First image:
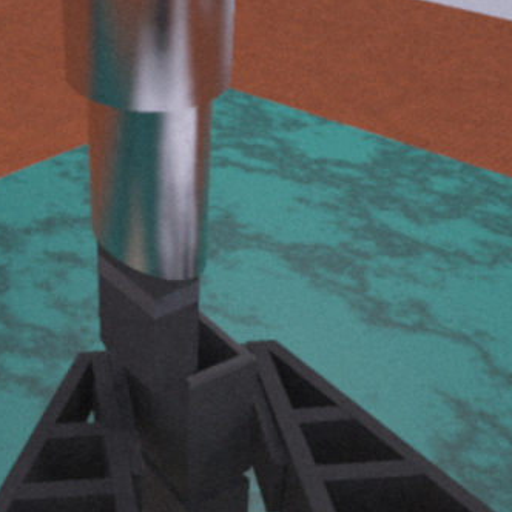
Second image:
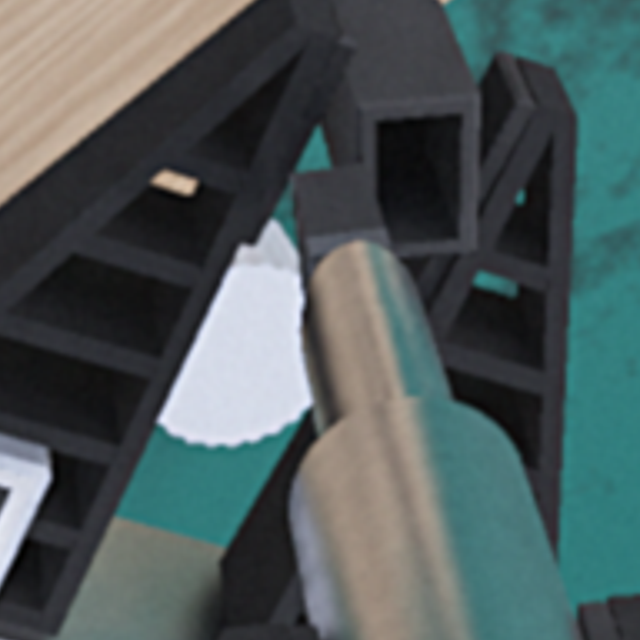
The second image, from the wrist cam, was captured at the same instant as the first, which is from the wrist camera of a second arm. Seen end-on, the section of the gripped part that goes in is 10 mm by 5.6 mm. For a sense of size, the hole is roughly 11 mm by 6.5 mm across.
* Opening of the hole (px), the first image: (187, 337)
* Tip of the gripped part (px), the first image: (147, 362)
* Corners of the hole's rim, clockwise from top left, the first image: (136, 321), (182, 303), (240, 354), (192, 375)
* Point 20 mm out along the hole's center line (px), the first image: (190, 188)
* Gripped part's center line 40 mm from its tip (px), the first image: (146, 23)
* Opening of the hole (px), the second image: (418, 180)
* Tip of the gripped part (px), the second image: (329, 217)
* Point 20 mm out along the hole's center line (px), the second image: (468, 326)
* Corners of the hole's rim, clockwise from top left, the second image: (374, 119), (462, 112), (460, 239), (375, 246)
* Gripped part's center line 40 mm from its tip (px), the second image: (421, 555)
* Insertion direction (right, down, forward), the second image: [-0.04, -0.51, 0.86]
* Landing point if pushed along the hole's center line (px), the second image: (328, 212)
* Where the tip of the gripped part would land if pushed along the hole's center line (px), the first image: (147, 368)
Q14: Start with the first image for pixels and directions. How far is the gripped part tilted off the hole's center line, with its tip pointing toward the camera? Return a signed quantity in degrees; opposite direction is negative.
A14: 0
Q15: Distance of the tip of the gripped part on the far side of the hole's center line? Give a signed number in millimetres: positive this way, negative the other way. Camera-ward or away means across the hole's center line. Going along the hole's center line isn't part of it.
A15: -5.6
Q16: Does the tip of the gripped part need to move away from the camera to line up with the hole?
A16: Yes
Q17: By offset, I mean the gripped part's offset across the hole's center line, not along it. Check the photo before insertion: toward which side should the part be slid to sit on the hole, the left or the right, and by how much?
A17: The right, 4.4 mm
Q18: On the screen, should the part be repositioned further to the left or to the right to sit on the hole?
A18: It should be repositioned further to the right.
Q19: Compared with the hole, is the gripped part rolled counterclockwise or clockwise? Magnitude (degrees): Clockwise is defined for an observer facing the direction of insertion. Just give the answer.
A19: Counterclockwise, 3 deg
